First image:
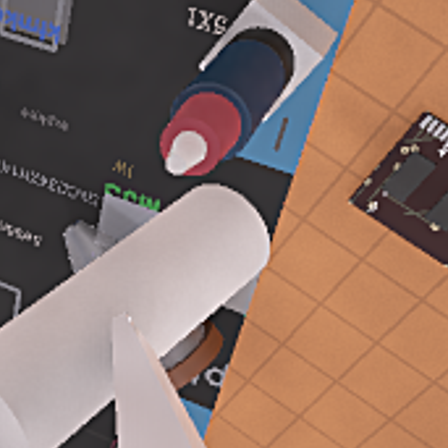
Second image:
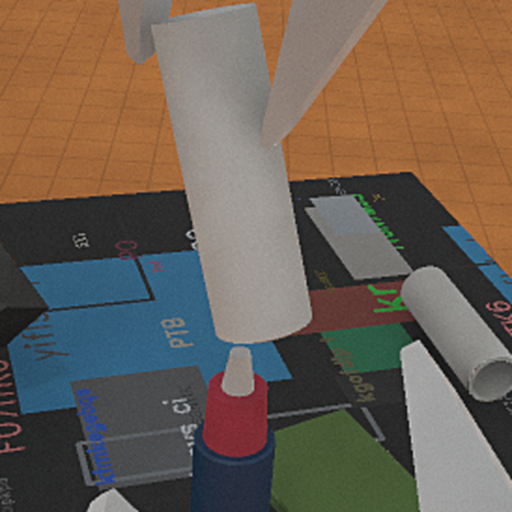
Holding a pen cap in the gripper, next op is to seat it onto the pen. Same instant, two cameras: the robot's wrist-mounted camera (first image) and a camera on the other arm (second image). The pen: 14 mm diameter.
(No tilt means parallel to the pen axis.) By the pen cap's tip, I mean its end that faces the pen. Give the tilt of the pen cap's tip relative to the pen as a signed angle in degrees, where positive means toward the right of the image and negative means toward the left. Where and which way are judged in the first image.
+18.5°
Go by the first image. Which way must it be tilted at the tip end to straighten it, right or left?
left
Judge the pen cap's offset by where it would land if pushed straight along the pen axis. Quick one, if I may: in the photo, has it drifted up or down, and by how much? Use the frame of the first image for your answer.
Down, 2.8 mm
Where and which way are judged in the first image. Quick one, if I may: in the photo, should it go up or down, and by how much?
Up, 2.8 mm
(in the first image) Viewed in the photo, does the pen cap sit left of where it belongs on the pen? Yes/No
No
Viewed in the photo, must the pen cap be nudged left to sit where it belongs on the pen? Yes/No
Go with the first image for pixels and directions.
Yes
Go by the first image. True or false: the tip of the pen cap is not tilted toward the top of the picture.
False
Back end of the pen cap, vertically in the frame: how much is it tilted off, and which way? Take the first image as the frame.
6.8°, down
